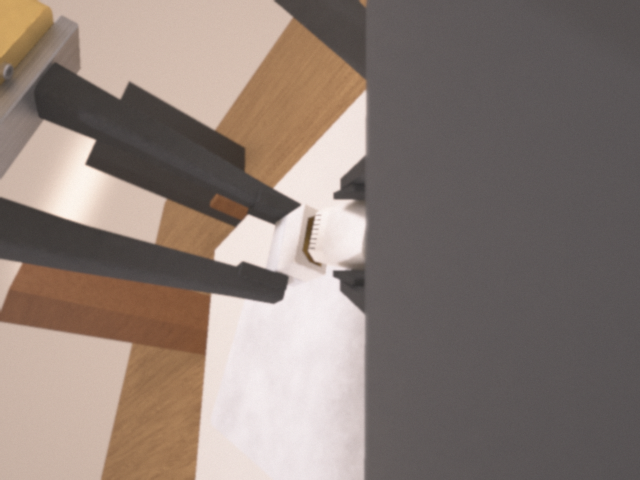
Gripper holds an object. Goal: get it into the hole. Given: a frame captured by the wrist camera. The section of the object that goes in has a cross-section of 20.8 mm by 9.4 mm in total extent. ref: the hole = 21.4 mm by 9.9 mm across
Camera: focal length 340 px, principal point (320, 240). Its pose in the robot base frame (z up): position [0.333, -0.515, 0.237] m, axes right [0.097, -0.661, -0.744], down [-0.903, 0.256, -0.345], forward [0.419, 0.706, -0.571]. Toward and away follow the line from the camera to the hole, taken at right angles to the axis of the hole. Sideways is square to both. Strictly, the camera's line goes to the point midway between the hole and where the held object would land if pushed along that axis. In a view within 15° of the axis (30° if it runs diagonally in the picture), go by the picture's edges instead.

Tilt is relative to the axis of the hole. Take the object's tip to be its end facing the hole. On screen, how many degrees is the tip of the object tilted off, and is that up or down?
16°, up
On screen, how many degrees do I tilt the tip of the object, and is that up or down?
16°, down
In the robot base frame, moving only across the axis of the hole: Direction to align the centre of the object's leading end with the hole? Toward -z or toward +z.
-z
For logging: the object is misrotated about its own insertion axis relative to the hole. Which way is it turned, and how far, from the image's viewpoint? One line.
counterclockwise 9 degrees
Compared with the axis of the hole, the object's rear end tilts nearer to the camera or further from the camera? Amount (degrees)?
Nearer, 11°
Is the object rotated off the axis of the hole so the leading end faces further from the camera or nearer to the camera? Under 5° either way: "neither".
Further
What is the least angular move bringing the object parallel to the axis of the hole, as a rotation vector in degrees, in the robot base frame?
[-3, 1, 19]
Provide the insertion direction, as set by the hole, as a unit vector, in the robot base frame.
[-0.02, 1.00, -0.07]
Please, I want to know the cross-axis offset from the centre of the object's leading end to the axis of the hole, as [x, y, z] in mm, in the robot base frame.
[1.2, -0.1, -1.5]
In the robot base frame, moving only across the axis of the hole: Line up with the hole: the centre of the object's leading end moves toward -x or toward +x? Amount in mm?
+x, 1 mm
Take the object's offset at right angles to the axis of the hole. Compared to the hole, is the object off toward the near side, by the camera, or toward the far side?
Toward the near side, 2 mm.
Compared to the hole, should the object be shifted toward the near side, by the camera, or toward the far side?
Toward the far side, 2 mm.
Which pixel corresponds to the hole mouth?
(315, 238)
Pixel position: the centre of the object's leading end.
(321, 234)
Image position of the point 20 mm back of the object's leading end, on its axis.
(357, 234)
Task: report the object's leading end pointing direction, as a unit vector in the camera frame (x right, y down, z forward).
[-0.58, -0.01, 0.81]
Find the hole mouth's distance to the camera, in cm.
13.5 cm
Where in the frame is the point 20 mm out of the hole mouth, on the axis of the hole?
(348, 221)
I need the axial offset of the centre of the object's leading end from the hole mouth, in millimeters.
7 mm
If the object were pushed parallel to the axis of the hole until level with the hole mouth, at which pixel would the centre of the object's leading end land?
(311, 240)
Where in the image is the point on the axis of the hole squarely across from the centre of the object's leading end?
(325, 233)
